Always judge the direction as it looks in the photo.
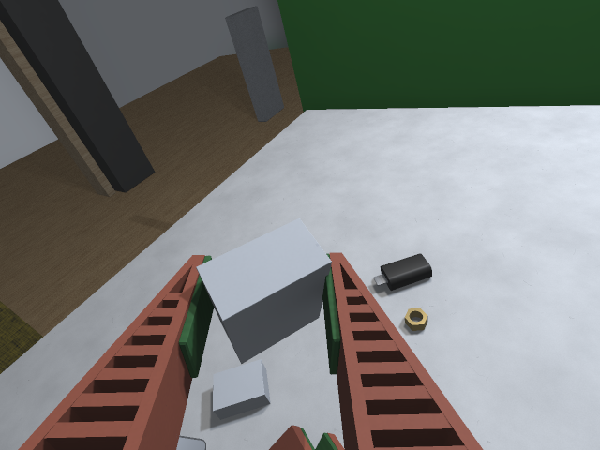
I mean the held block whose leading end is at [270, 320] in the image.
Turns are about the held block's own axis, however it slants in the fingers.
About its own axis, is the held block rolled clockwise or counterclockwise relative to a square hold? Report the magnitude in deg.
counterclockwise, 30 degrees
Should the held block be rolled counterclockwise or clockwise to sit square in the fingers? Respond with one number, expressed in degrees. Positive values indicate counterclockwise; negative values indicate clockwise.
-30
